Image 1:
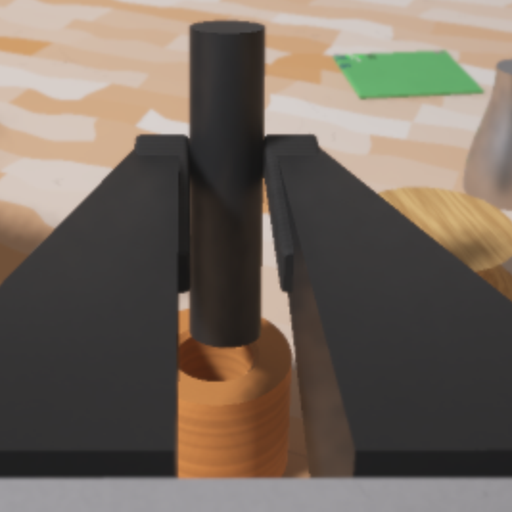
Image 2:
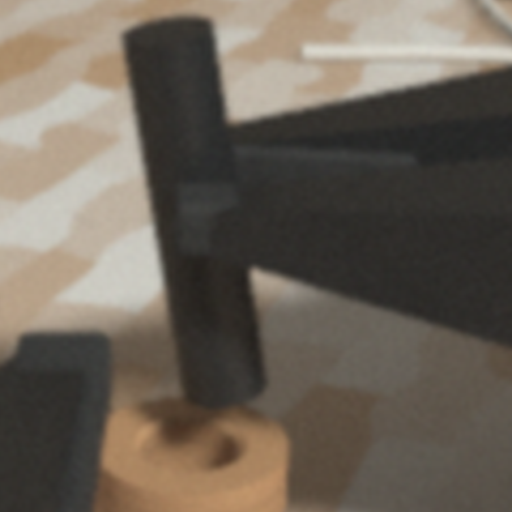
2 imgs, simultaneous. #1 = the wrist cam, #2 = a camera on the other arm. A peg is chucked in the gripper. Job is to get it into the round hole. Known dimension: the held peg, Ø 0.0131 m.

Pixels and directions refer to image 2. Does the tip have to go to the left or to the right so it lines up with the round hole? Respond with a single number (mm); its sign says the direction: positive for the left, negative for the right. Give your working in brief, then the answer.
Tip at (224, 387), round hole at (190, 442)
Gap along the axis ≈ 8.5 mm
Pushed straight in, it lands at (222, 437)
Its miss has a component of 31.7 px to the right
Scale that way ≈ 6.66 px/mm
Offset = 31.7 / 6.66 = 4.8 mm
Answer: 4.8
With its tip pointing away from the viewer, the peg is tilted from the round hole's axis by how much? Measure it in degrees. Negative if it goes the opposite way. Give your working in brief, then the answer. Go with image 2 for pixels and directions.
If it were straight, the peg would be seen about 62° from end-on
It's seen about 61° from end-on
Its upper end leans 62 - 61 = 1° toward the viewer, so its tip points away from the viewer
Answer: 1
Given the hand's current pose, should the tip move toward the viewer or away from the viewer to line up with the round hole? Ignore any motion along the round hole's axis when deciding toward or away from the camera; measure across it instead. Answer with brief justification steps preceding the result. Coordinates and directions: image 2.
Image 2: tip at (224, 387), round hole at (190, 442)
Image 1: tip at (225, 330), round hole at (214, 351)
Let g be the gap along the axis, d the offset away from image 2's camera, and s the offset to the right in image 2
s ≈ 4.8 mm
In image 2 it looks 8.3 mm out along the axis: 0.86 g + 0.5 d - 0.01 s = 8.3
In image 1 it looks 1.9 mm across the axis (right is positive): 1.0 d - 0.03 s = 1.9
Solving: g = 8.5 mm, d = 2.0 mm
Answer: Toward
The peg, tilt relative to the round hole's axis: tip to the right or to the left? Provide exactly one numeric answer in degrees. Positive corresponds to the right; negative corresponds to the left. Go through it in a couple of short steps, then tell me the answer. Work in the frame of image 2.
Tip at (224, 387)
50 mm back along its center line: (173, 71)
If it were straight, that would be at (236, 67)
The difference has a component of 62.0 px to the left
At about 7.24 px/mm, that's 62.0 / 7.24 = 8.6 mm
Its upper end leans asin(8.6 / 50) = 10° that way, so its tip points to the right
Answer: 10
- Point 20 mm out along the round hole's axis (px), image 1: (215, 261)
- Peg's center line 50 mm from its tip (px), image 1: (227, 60)
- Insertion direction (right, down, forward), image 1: [0.01, 0.93, 0.36]
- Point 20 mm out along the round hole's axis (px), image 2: (194, 322)
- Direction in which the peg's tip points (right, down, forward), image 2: [0.13, 0.92, 0.38]
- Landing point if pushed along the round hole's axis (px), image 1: (224, 368)
